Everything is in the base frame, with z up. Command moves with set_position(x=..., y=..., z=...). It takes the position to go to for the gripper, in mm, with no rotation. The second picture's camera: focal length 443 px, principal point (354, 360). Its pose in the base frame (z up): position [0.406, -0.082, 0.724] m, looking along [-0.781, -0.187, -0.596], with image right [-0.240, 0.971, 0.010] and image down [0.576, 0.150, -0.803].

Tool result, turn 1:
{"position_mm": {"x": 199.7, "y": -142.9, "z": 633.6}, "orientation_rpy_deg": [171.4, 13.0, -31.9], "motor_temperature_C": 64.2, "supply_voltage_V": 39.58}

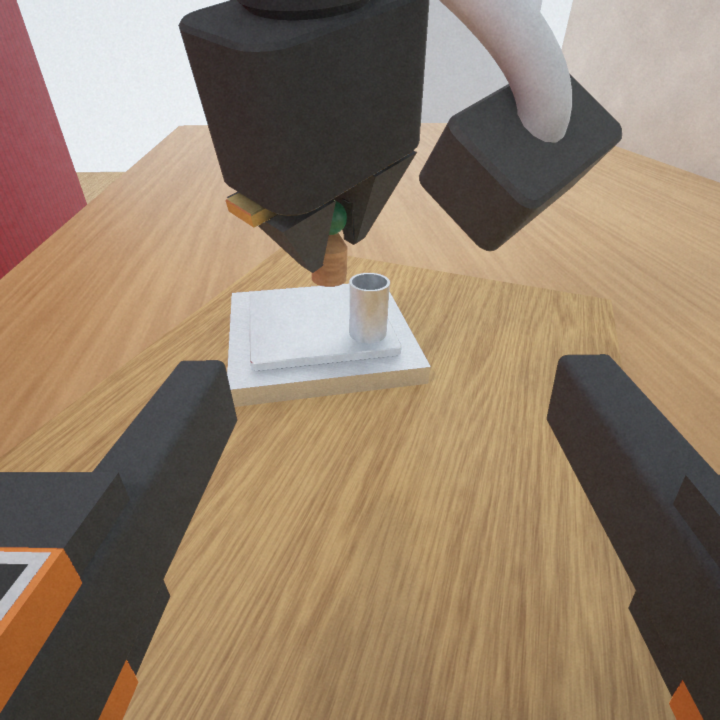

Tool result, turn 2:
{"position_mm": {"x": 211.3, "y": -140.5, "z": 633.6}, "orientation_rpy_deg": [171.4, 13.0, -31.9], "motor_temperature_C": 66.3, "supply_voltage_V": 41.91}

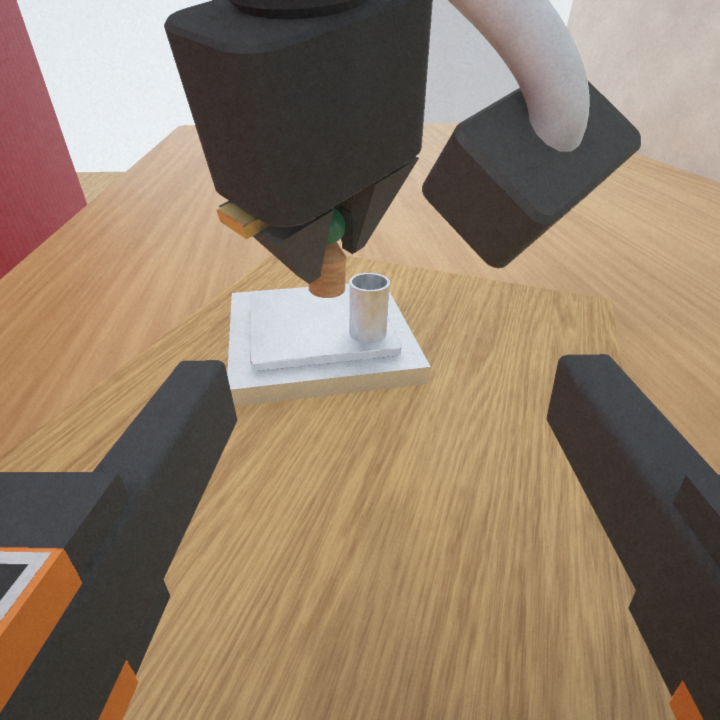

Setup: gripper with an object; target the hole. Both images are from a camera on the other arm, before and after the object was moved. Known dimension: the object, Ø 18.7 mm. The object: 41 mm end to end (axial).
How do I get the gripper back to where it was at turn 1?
set_position(x=199.7, y=-142.9, z=633.6)
